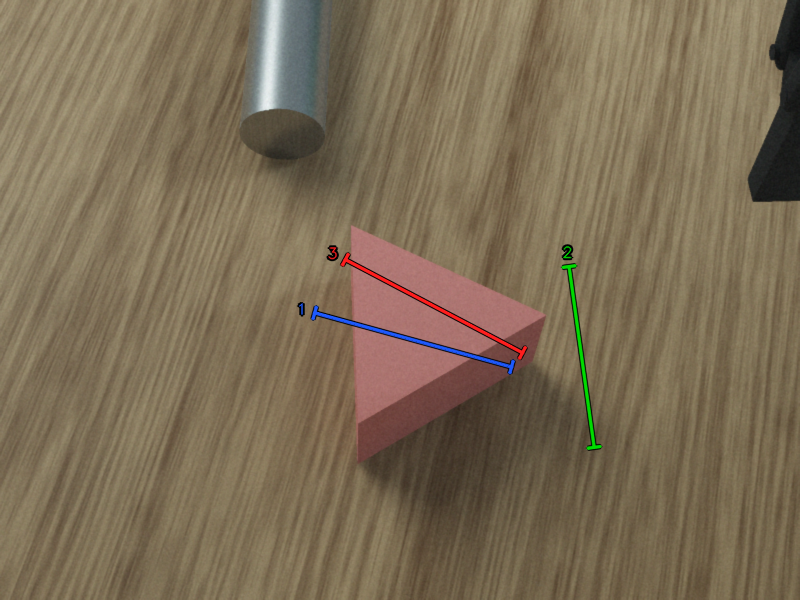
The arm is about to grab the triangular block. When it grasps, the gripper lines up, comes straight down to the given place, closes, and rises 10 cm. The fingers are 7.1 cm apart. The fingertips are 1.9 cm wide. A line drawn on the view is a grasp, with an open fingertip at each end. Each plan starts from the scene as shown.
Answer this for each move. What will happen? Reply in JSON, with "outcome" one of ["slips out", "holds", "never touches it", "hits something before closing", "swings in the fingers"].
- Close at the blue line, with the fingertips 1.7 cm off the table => {"outcome": "hits something before closing"}
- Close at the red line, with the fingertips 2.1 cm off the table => {"outcome": "hits something before closing"}
